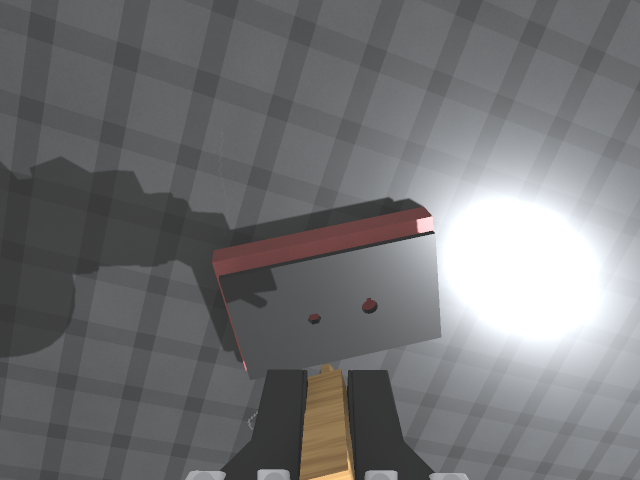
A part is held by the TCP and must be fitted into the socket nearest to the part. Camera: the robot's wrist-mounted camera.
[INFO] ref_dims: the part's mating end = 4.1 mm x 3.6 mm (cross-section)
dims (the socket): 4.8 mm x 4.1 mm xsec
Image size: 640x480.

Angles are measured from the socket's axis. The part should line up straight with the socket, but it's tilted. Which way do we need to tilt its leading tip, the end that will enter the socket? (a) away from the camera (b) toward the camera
b

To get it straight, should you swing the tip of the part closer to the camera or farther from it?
closer

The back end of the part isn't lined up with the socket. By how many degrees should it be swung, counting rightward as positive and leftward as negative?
+5.4°

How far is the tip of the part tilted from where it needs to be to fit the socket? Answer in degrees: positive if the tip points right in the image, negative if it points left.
+5.4°

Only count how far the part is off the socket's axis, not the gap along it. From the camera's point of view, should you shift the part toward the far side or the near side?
The near side

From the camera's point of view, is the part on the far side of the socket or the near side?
The far side

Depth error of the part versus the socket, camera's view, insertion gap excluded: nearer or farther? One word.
farther
